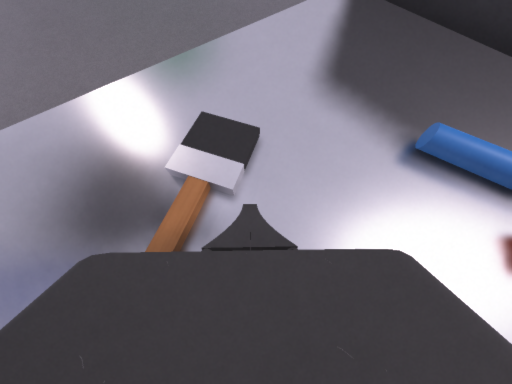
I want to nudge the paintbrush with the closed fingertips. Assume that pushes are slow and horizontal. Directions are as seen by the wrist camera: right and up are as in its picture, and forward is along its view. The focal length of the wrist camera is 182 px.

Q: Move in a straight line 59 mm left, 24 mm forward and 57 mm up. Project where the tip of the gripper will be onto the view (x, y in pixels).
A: [187, 145]

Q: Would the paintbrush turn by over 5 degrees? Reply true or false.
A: true

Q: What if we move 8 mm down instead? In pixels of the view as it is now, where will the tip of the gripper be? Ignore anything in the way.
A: [249, 218]
